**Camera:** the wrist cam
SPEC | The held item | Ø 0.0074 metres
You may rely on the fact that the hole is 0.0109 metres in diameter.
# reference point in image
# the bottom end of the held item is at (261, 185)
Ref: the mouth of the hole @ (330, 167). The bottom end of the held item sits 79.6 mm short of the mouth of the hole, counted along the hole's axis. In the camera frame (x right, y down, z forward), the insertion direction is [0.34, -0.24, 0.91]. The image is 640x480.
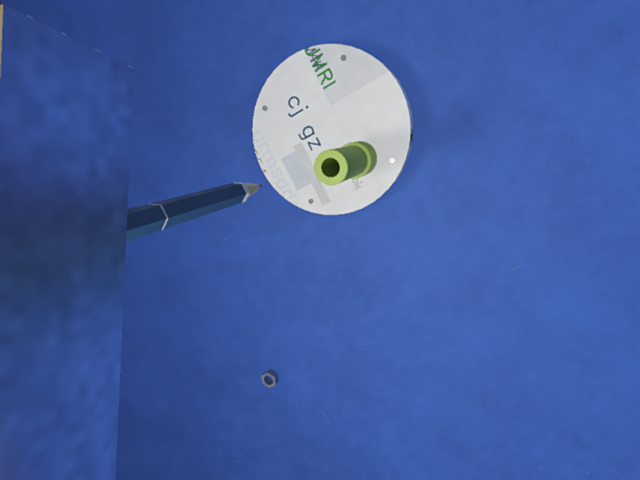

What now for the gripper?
It's lined up and straight, so slide it straight in.
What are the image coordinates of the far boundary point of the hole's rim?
(321, 170)
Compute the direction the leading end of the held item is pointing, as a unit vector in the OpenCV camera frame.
[0.34, -0.24, 0.91]
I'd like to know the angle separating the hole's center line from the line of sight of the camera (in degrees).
19 deg
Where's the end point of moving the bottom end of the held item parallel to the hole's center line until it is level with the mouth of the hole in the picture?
(328, 166)
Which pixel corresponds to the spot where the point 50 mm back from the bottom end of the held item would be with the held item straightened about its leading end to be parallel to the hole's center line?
(177, 209)
